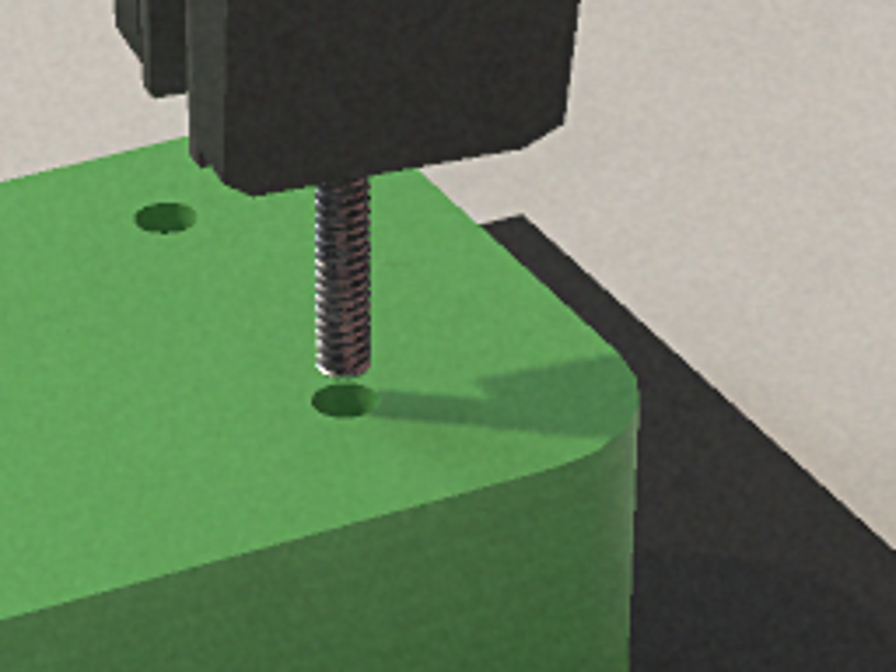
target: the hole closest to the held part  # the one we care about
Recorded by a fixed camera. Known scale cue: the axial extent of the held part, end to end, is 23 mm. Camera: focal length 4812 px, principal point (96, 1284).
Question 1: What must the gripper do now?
It's lined up and straight, so guide it straight in.

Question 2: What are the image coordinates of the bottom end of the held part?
(343, 367)

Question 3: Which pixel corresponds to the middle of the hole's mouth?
(345, 400)

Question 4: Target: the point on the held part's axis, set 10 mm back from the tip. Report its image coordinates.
(342, 196)

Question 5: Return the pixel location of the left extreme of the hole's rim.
(311, 401)

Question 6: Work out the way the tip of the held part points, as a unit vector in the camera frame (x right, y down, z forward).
[0.04, 0.76, 0.64]

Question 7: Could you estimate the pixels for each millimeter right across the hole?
18.7

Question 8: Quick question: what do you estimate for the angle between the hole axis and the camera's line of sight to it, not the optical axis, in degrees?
59.7 degrees

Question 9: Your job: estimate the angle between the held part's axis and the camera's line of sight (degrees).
60.6 degrees

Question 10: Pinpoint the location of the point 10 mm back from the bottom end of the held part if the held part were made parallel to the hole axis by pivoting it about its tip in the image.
(343, 197)

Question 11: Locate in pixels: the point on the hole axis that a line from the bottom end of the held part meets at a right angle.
(345, 366)

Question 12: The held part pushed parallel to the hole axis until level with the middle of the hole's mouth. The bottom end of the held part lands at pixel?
(343, 401)

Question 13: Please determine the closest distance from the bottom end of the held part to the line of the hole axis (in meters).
0.000 m
